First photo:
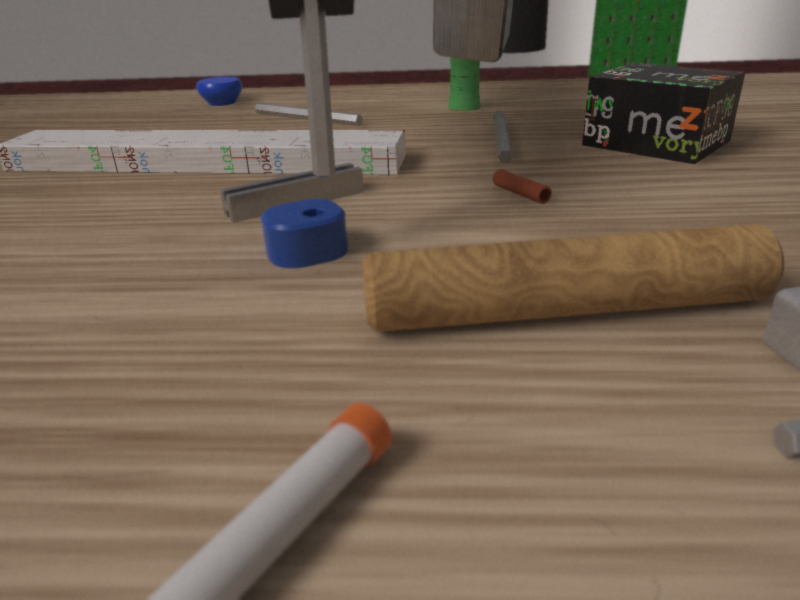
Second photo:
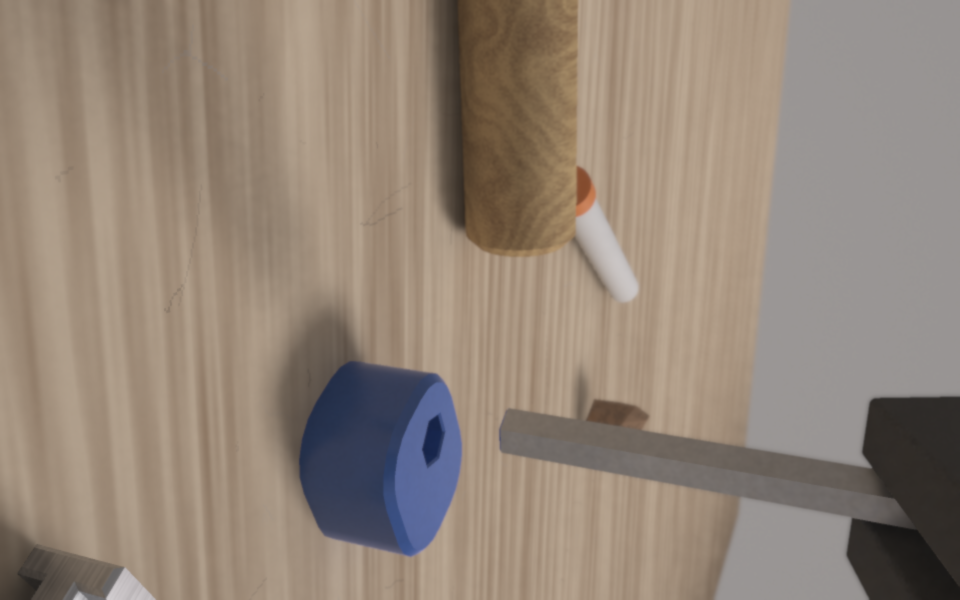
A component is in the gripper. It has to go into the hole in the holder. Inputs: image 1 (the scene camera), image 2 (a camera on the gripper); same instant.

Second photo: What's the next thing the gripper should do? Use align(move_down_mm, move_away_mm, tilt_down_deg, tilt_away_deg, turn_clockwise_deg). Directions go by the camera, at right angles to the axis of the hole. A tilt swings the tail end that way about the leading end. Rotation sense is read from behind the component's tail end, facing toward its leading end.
align(3.2, 3.6, 0, 2, -20)
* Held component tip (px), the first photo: [324, 174]
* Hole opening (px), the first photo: [313, 212]
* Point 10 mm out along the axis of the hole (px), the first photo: [310, 182]
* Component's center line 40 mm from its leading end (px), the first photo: [313, 38]
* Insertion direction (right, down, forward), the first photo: [0.03, 0.87, 0.48]
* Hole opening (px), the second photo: [434, 440]
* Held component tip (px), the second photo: [506, 430]
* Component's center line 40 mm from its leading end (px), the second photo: [806, 482]
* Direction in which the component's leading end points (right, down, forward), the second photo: [-0.92, -0.11, 0.38]
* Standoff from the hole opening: 11.9 mm
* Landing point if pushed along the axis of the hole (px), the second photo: [428, 416]
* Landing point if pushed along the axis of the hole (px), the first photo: [327, 209]
